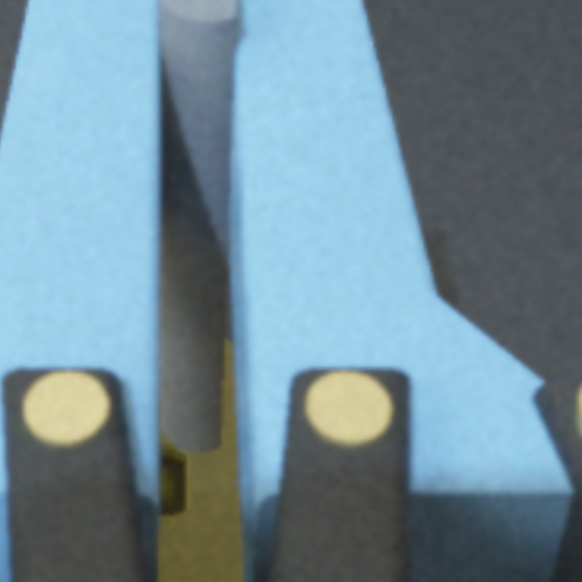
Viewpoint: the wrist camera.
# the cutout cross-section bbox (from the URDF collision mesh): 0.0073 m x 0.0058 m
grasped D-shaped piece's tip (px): [198, 419]
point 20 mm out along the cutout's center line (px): [179, 353]
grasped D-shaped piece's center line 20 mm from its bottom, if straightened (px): [217, 281]
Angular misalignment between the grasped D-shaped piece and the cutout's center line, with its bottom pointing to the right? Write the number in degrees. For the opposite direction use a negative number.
+4
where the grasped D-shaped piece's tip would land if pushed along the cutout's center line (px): [189, 487]
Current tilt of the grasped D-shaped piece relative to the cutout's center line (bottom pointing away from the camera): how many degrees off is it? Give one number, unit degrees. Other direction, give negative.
-2
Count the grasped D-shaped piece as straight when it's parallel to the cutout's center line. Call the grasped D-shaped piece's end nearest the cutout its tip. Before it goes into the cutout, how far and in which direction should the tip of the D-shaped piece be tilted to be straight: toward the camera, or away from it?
2° away from the camera
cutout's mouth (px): [164, 478]
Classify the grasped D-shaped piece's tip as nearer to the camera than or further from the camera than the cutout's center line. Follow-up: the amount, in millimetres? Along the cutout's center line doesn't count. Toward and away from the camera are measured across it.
0.6 mm nearer
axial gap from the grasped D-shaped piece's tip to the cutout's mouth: 11.4 mm
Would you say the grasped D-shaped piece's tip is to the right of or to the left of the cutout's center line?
right
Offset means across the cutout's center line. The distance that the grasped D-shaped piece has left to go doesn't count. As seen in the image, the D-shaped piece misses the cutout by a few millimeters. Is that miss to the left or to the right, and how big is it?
To the right, 2.5 mm
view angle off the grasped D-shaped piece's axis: 36 deg
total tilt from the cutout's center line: 4 deg
